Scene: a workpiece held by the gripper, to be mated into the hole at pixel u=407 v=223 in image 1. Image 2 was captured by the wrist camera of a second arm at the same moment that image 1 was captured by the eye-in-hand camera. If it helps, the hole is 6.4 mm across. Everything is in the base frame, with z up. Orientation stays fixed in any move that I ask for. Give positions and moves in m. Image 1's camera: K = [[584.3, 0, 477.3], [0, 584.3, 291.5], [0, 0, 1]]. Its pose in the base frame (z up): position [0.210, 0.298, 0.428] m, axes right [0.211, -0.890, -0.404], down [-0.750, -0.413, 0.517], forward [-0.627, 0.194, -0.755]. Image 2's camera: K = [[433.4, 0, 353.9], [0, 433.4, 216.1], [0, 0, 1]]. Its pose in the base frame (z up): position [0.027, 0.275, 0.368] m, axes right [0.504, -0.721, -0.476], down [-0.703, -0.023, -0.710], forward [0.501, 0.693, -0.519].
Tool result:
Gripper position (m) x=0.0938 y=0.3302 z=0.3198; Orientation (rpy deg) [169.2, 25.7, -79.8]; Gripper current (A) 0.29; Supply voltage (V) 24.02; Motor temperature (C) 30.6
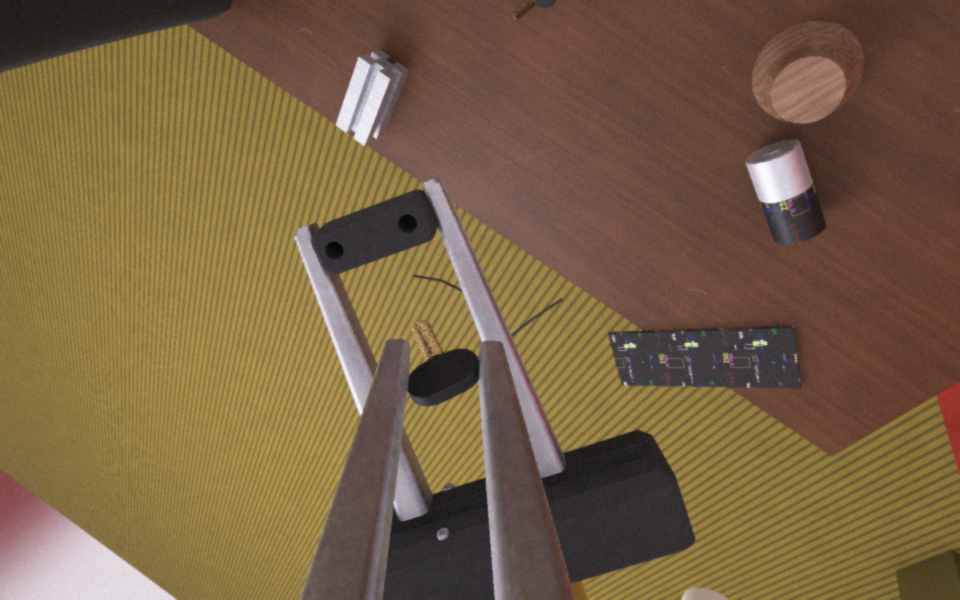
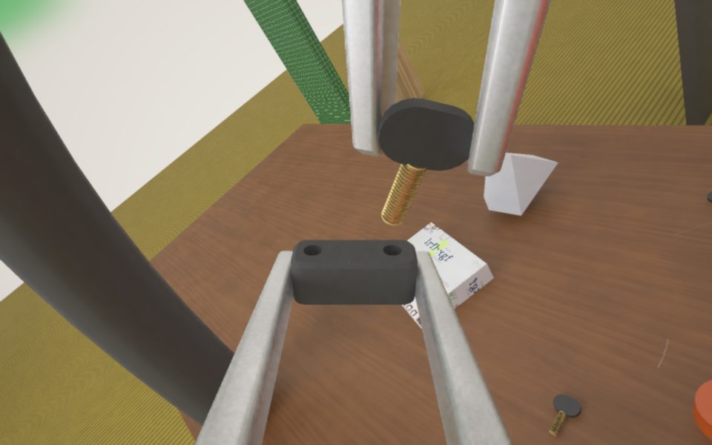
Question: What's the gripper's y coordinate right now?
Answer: 0.3302 m

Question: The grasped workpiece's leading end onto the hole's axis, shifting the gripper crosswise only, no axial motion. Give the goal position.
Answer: x=0.1164 y=0.3441 z=0.3158
